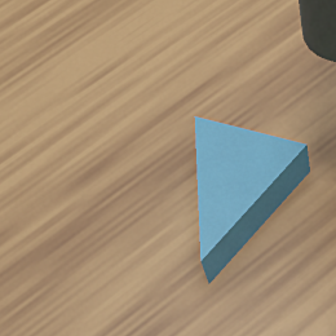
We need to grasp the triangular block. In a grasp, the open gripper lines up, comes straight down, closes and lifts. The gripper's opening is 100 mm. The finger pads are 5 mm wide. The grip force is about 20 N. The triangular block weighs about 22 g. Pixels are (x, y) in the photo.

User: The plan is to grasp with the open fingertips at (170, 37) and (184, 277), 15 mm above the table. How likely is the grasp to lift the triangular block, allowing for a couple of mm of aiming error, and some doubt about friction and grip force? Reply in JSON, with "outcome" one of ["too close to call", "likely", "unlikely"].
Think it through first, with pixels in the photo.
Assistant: Way in: clear.
Between the pads: nothing. They close 4 mm to the side of it.
Answer: {"outcome": "unlikely"}
